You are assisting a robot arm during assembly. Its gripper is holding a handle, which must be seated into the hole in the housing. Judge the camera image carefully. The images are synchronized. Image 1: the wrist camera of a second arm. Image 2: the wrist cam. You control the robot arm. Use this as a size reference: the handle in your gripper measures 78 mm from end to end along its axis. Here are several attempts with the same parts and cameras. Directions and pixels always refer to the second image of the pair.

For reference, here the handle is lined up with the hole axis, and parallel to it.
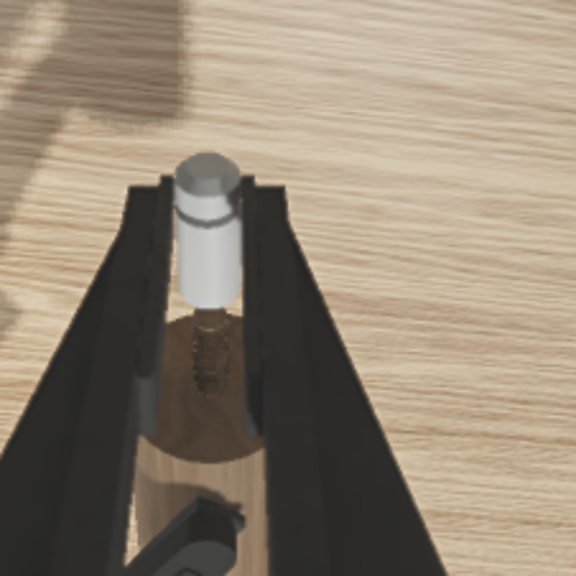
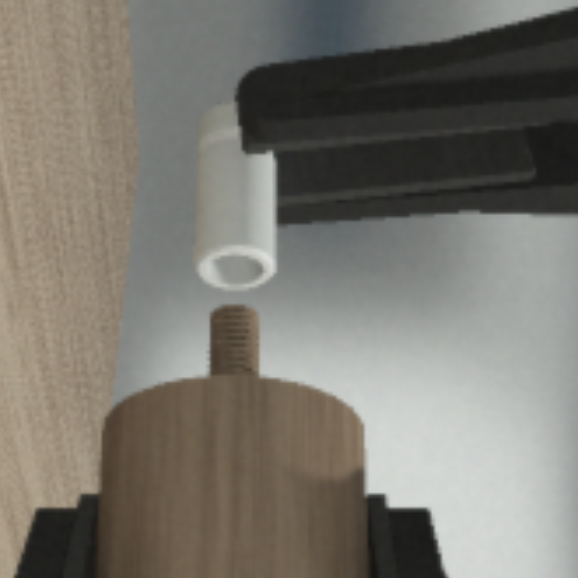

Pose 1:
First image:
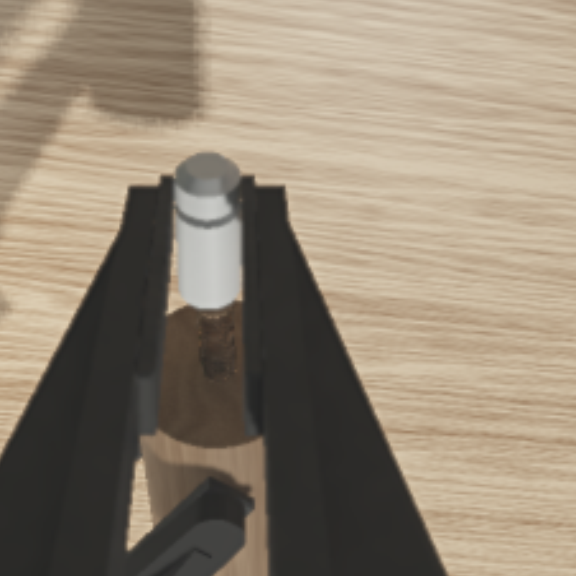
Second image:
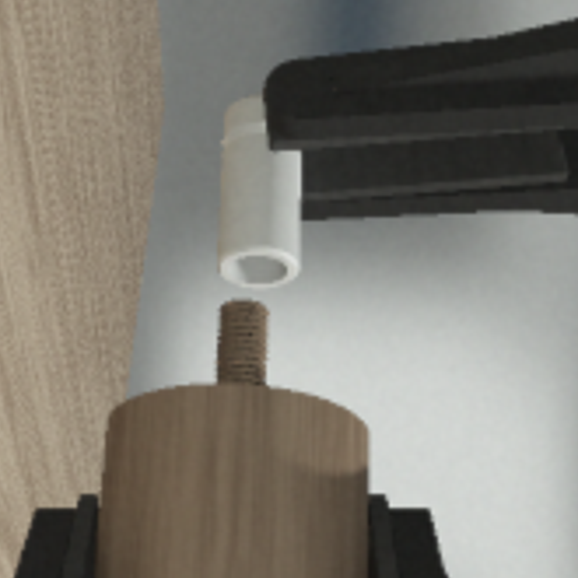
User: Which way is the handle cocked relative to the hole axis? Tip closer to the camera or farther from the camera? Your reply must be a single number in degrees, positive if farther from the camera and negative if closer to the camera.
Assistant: -2
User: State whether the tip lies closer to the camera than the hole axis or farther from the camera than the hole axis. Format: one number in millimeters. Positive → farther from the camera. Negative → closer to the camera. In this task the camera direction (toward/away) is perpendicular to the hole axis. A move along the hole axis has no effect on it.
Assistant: 0.7
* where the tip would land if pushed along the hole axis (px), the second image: (245, 272)
